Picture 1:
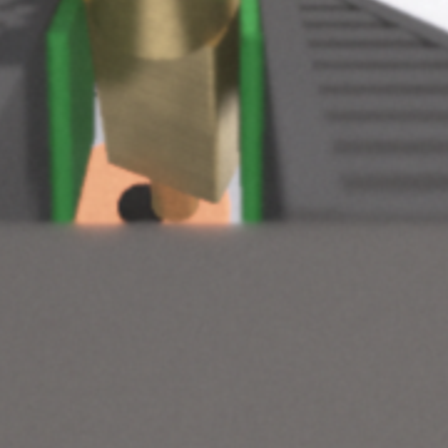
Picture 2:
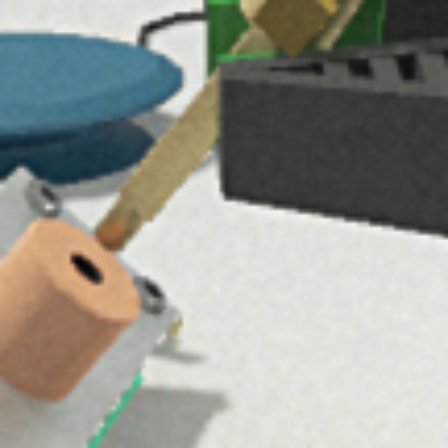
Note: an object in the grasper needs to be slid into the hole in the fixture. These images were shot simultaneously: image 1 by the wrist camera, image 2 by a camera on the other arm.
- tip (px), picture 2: [107, 240]
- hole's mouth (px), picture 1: [143, 205]
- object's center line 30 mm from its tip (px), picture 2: [264, 49]
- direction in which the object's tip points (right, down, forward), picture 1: [0.01, 0.59, 0.81]
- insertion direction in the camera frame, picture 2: [-0.61, 0.58, 0.54]
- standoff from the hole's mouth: 2.9 mm

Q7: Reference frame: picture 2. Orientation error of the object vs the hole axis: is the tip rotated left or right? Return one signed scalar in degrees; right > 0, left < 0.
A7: +1
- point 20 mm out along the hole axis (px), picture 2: [191, 146]

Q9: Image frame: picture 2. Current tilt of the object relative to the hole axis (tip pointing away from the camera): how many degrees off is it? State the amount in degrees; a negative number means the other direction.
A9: +1
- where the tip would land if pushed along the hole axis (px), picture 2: [92, 257]
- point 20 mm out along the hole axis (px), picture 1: [133, 98]

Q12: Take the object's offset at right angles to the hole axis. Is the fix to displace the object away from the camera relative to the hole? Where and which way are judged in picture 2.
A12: No

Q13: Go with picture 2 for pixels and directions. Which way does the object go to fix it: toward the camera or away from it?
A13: Toward the camera, 3.4 mm.
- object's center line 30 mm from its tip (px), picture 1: [162, 17]
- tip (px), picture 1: [176, 202]
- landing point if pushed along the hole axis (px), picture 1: [176, 215]
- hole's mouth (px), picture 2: [87, 268]
